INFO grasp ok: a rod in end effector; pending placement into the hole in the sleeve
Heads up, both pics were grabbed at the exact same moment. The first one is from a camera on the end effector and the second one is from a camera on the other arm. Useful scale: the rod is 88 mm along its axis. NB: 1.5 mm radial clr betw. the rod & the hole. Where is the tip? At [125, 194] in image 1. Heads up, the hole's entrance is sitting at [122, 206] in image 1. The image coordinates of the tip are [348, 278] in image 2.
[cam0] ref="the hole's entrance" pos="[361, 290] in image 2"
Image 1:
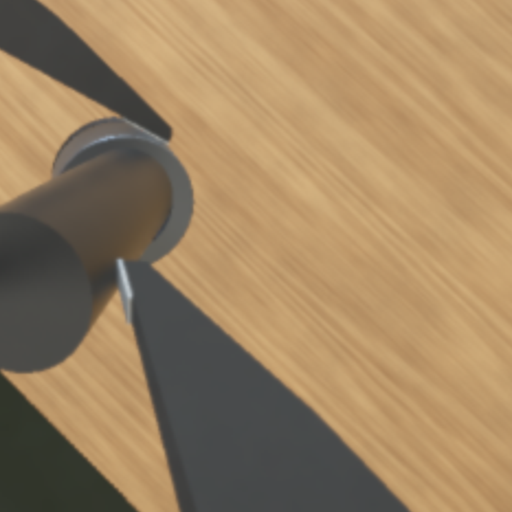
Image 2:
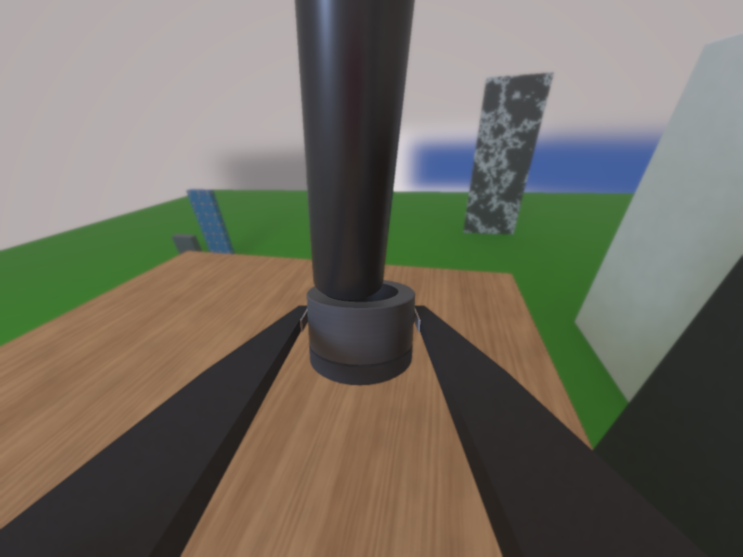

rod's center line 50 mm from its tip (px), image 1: [77, 236]
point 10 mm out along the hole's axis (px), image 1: [126, 217]
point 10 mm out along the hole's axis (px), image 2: [361, 267]
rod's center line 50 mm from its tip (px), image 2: [351, 142]
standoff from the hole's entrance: 6 mm
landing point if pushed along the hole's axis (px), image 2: [348, 292]
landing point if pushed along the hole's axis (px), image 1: [123, 188]
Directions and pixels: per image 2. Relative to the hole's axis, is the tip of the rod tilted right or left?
left
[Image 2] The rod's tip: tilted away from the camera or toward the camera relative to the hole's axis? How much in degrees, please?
away, 20 deg
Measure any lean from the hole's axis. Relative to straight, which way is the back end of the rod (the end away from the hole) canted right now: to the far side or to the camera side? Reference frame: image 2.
Camera side
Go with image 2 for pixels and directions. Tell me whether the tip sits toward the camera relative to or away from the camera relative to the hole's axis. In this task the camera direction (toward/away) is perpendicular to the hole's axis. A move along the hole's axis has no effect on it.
toward
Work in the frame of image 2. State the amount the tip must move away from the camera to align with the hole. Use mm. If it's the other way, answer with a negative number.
2
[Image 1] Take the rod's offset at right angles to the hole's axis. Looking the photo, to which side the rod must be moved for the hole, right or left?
Left
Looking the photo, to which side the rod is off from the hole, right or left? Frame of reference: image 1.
Right
